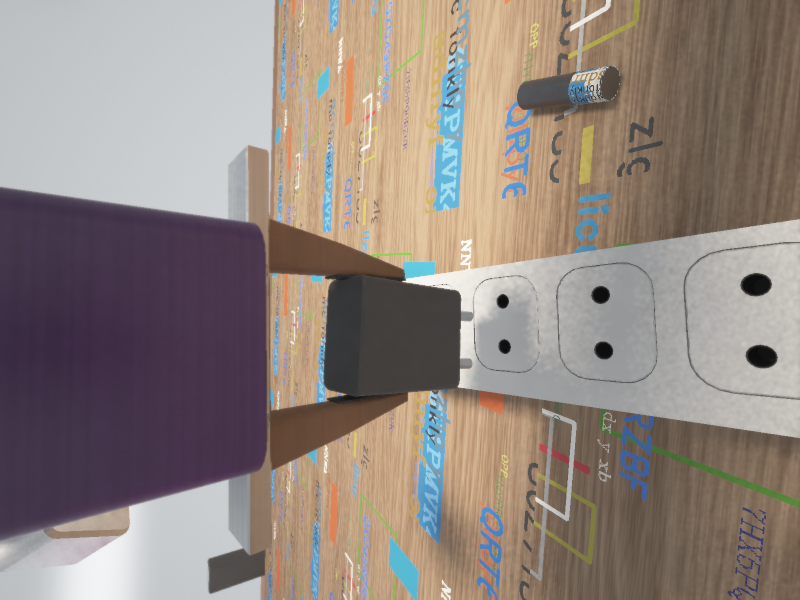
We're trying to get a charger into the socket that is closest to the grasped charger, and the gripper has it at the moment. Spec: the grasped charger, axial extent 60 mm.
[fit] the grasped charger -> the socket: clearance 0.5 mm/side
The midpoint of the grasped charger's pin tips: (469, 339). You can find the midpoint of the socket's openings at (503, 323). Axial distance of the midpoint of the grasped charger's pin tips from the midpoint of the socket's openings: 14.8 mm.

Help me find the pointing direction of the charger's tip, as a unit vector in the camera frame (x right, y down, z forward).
[0.77, 0.09, 0.63]
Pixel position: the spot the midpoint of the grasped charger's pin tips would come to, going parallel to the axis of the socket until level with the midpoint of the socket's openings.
(491, 338)
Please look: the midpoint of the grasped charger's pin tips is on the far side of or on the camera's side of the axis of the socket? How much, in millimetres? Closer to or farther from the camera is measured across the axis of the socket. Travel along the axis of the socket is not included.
6.6 mm to the far side
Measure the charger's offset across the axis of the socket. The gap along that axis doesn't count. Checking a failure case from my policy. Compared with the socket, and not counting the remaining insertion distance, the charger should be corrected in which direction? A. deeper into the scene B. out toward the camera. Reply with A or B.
B
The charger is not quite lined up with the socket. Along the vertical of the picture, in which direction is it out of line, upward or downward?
Downward
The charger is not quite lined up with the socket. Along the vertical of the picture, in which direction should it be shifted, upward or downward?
Upward
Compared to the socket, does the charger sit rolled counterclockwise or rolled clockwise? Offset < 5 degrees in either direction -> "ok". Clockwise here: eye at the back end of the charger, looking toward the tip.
ok
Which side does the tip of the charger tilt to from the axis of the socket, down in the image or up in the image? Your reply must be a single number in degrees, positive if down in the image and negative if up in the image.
5
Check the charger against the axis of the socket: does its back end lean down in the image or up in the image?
up
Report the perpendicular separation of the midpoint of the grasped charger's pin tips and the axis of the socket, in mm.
8.7
